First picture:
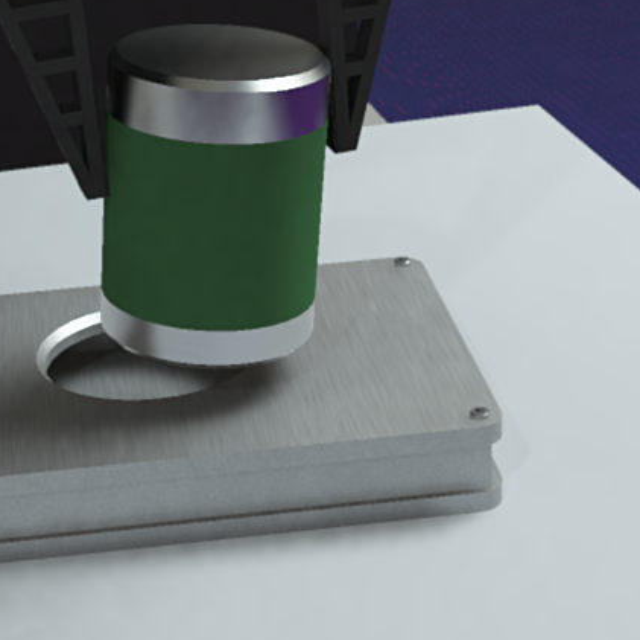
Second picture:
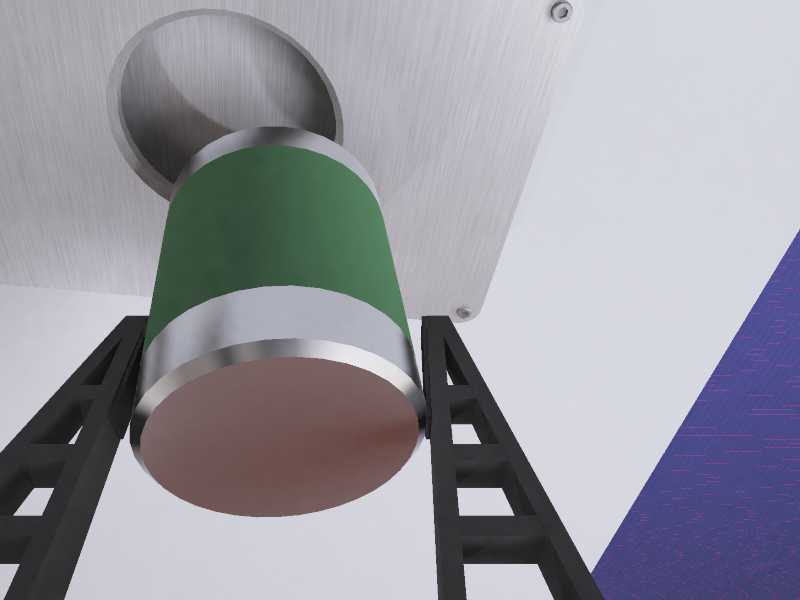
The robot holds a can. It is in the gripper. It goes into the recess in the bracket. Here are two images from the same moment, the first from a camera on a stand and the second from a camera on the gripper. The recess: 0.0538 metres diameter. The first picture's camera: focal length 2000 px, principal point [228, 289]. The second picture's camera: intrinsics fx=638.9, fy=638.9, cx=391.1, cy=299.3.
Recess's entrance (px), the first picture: [148, 349]
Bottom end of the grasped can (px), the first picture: [206, 328]
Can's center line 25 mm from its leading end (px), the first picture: [211, 233]
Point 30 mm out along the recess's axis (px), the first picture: [140, 240]
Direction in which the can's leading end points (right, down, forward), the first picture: [-0.05, 0.92, 0.38]
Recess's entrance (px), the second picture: [228, 128]
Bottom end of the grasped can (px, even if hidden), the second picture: [277, 215]
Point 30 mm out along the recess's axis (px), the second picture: [207, 196]
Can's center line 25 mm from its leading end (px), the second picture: [279, 279]
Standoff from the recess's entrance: 11.7 mm
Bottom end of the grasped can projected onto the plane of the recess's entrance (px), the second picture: [281, 190]
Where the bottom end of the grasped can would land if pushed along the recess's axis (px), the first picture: [209, 371]
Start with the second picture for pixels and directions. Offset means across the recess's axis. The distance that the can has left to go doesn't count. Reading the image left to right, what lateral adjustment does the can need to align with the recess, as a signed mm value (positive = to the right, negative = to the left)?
-16.5 mm
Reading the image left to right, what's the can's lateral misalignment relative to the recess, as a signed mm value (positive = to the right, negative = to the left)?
+16.5 mm
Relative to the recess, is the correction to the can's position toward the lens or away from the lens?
Toward the lens
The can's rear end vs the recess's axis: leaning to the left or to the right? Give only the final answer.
Right
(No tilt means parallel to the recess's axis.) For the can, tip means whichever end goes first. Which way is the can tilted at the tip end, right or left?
Left
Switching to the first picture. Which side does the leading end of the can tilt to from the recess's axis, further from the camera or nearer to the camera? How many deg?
1° nearer
